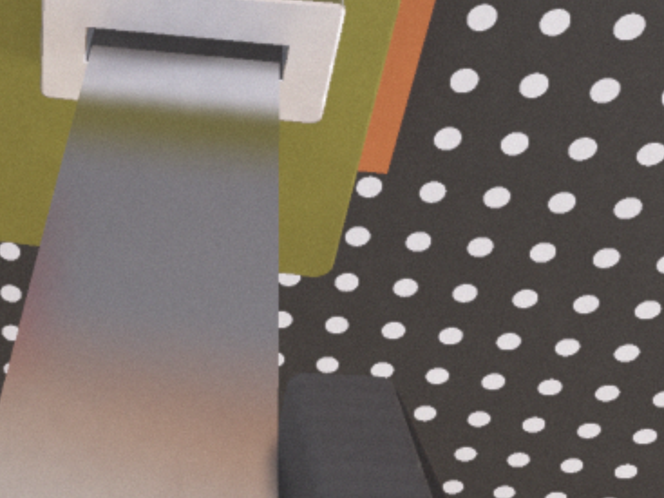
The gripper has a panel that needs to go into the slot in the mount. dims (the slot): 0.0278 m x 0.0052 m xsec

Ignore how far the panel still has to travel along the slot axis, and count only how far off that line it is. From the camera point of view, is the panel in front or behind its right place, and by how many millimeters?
Behind, 1 mm

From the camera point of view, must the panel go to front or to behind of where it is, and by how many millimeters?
To front, 1 mm
